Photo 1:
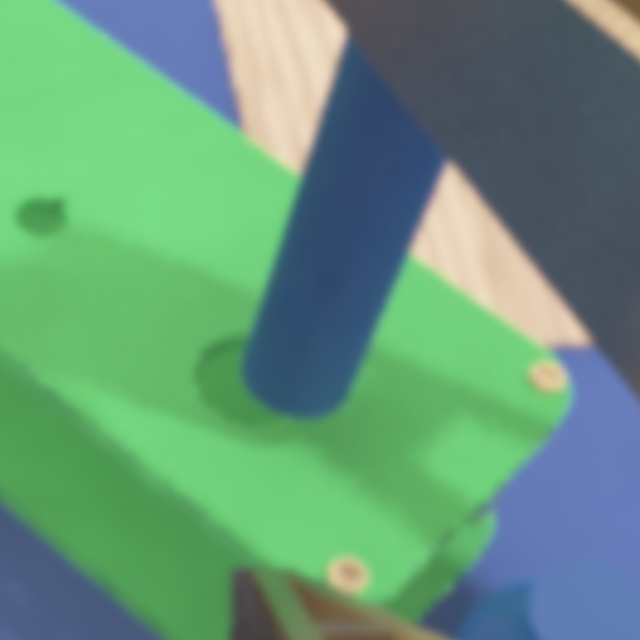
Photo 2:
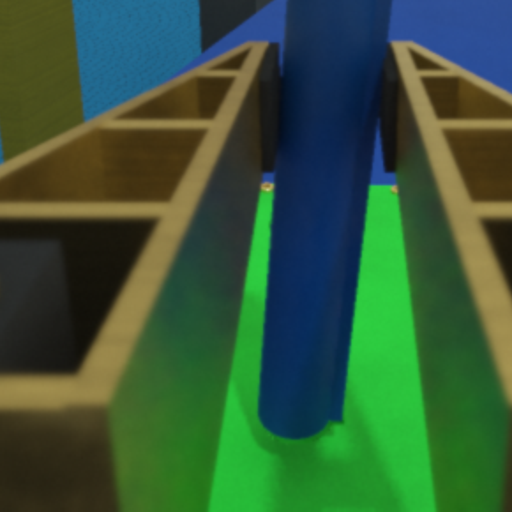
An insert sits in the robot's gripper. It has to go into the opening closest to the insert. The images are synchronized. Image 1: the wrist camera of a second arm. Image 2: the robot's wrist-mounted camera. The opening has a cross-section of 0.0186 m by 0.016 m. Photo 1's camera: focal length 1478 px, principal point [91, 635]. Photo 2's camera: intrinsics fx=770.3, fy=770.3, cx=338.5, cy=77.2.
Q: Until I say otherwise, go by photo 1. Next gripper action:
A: Tilt the insert's top 2.2 deg to the left and 3.6 deg toward the viewer, pivoting on its bottom. Move the insert 0.58 cm to the left and 0.34 cm away from the viewer. Then guide it straight in.
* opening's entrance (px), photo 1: [251, 378]
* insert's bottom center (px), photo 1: [296, 374]
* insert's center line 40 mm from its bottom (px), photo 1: [382, 142]
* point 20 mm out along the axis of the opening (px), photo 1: [277, 283]
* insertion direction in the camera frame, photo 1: [-0.07, 0.46, 0.88]
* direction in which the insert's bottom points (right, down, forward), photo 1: [-0.13, 0.50, 0.85]
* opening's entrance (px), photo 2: [297, 415]
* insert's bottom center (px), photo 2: [293, 410]
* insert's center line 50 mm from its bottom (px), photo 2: [312, 206]
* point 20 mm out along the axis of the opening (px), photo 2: [297, 342]
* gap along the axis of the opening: 0.75 cm
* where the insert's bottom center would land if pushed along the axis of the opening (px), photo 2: [293, 438]
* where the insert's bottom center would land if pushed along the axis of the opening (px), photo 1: [285, 407]
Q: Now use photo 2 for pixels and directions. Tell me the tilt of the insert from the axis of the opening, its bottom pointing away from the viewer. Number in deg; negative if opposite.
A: 0.5
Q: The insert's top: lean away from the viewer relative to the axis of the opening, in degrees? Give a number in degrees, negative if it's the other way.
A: -0.5
